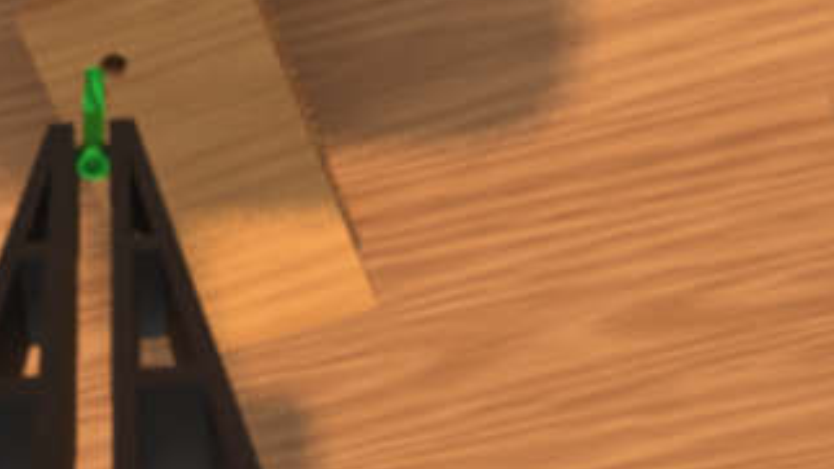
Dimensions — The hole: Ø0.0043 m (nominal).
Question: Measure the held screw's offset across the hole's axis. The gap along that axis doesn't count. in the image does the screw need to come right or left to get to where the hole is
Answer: right
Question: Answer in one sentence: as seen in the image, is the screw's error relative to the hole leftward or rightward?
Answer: Its error is leftward.
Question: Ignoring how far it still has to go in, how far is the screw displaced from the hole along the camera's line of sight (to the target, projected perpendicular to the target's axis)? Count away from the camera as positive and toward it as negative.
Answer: -1.1 mm
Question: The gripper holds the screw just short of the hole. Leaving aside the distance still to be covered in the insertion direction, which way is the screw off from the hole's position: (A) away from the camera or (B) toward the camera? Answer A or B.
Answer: B
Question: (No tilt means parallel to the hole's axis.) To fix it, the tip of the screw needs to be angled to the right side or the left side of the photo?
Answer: It needs to be angled to the right side.
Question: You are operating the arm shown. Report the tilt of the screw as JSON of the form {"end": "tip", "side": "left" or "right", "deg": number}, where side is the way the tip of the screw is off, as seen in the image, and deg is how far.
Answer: {"end": "tip", "side": "left", "deg": 2}
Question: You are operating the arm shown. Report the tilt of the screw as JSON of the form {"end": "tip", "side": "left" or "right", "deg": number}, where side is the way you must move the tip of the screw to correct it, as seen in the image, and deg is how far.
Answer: {"end": "tip", "side": "right", "deg": 2}
